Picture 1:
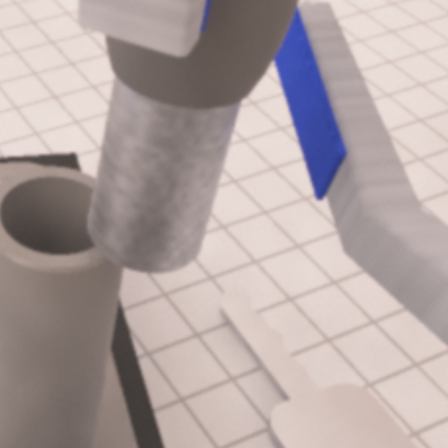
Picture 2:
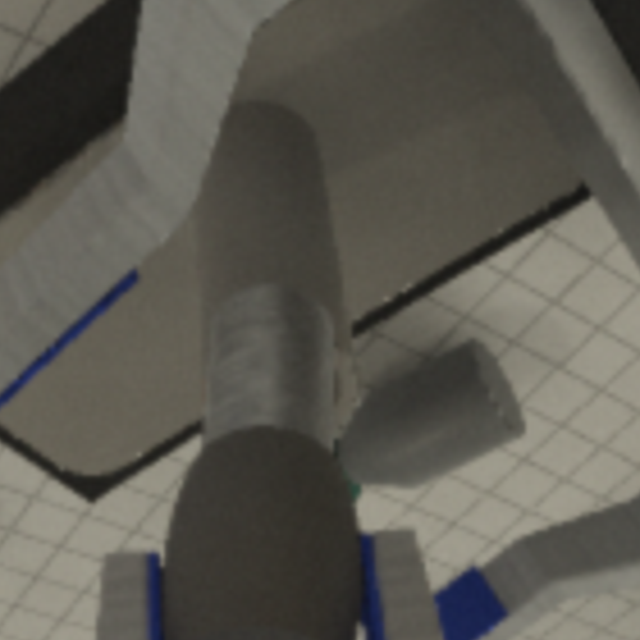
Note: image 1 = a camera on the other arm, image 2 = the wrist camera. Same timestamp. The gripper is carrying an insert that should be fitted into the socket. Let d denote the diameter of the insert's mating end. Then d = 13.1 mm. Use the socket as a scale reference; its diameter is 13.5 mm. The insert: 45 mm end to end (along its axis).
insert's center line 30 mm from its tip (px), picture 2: [264, 539]
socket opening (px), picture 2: [282, 391]
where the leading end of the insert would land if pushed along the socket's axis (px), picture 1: [142, 243]
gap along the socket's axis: 1.2 mm
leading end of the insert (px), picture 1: [143, 236]
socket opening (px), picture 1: [55, 214]
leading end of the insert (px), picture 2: [272, 327]
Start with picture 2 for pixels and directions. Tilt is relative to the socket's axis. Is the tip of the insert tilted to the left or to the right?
The tip is tilted to the right.
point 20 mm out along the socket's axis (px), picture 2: [296, 523]
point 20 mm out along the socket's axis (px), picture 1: [68, 79]
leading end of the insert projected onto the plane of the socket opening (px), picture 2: [272, 320]
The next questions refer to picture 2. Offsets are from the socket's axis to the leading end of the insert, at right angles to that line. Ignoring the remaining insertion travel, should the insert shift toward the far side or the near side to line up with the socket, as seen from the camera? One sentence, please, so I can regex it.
It should shift toward the far side.
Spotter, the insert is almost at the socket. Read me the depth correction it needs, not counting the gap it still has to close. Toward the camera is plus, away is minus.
-10.8 mm
